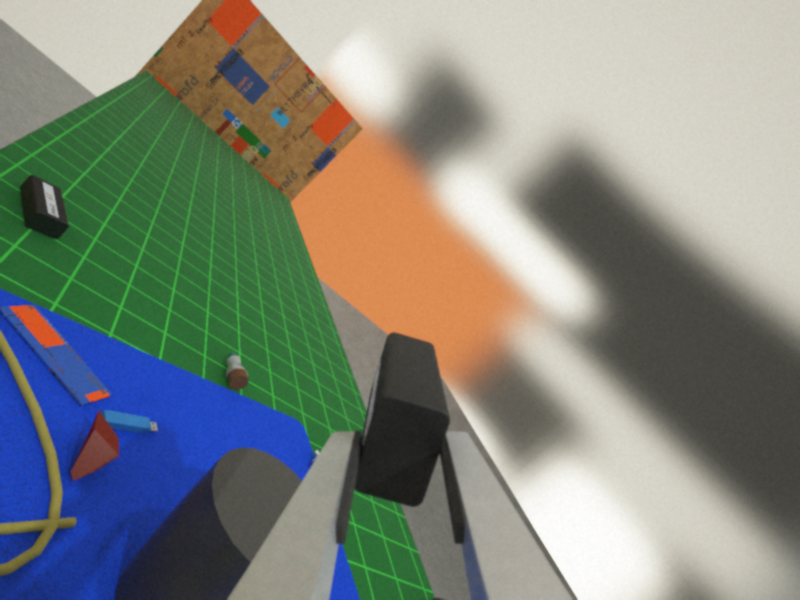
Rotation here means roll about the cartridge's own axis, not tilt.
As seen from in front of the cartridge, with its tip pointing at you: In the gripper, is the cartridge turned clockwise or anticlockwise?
anticlockwise
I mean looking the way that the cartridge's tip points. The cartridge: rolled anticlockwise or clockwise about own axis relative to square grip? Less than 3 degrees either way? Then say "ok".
clockwise
